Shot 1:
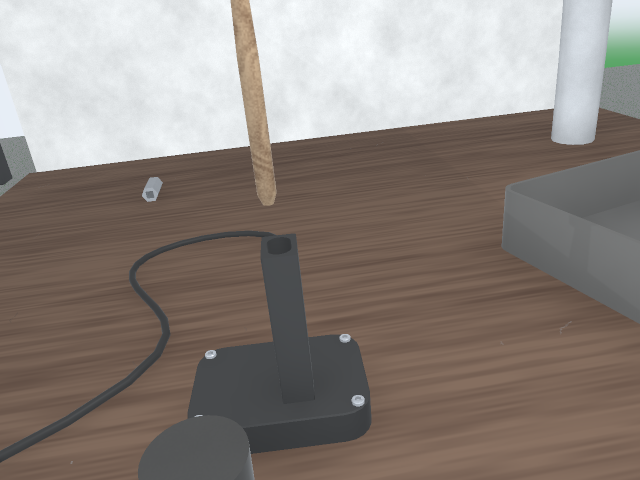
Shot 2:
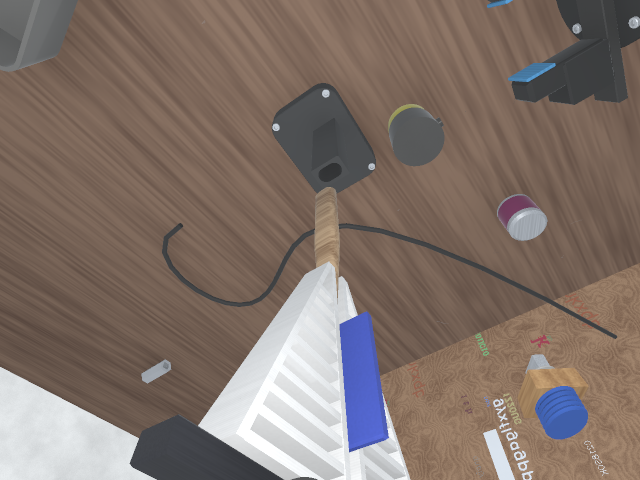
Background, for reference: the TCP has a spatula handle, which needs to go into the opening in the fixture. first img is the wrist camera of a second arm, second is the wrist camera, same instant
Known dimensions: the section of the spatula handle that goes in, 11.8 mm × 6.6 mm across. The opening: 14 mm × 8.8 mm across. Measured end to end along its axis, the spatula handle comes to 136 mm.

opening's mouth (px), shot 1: (278, 245)
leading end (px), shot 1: (268, 201)
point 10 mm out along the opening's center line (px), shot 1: (275, 219)
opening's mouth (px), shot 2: (330, 172)
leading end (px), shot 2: (325, 191)
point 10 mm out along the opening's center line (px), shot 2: (330, 180)
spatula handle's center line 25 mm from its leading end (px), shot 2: (326, 216)
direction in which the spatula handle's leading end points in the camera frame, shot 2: [0.00, -0.57, 0.82]
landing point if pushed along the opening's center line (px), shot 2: (325, 178)
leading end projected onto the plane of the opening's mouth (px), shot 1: (273, 240)
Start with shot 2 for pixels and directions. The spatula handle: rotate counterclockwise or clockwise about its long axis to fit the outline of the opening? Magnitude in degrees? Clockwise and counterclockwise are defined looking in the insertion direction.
1° clockwise
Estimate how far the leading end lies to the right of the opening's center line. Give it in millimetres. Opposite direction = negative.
-2.8
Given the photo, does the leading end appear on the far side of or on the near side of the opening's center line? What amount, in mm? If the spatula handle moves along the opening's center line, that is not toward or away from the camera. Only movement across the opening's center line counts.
3.8 mm to the far side
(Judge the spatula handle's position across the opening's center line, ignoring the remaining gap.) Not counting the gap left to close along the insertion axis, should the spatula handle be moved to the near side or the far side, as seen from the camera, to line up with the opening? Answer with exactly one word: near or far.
near
